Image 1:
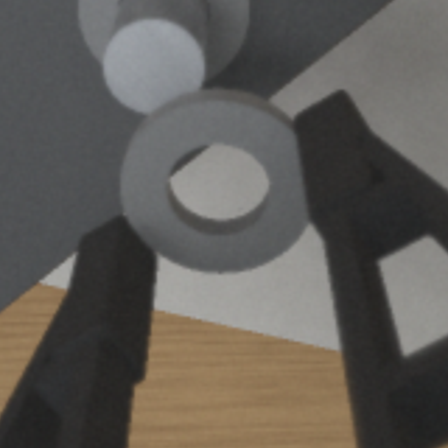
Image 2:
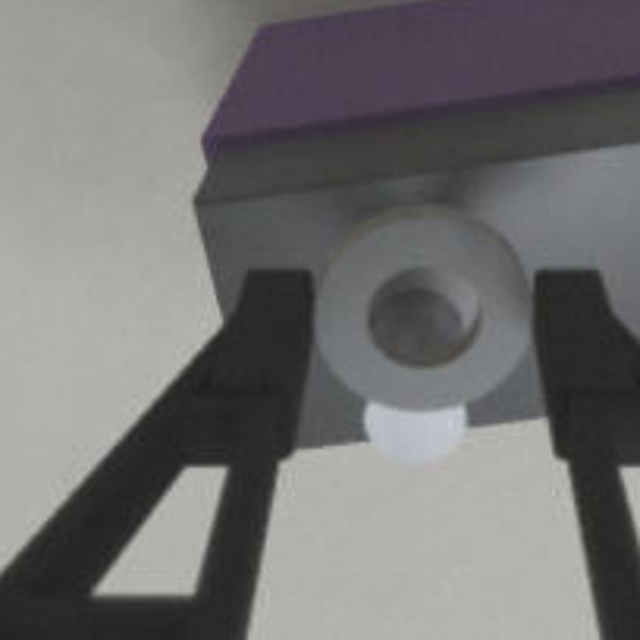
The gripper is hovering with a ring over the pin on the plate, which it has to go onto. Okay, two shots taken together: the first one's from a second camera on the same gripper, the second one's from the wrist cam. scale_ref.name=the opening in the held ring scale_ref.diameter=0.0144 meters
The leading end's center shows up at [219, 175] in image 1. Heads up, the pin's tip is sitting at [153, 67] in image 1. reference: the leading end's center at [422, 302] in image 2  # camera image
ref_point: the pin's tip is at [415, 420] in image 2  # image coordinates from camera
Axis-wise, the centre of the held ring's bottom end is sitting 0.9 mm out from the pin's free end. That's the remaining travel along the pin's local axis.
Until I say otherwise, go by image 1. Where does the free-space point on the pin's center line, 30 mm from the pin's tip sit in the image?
[137, 163]
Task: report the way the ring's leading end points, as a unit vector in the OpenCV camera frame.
[0.04, -0.44, 0.90]
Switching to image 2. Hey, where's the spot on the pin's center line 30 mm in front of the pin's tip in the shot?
[413, 569]
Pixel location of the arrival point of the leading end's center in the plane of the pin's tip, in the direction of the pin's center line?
[422, 299]
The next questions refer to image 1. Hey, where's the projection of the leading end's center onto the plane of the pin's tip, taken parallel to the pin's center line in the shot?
[219, 173]
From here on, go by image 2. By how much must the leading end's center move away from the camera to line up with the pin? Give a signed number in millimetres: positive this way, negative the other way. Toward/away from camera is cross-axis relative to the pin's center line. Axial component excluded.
18.3
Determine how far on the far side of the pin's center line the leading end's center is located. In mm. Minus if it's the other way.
-18.3
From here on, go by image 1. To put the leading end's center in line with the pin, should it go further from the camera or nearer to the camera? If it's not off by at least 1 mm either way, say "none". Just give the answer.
nearer
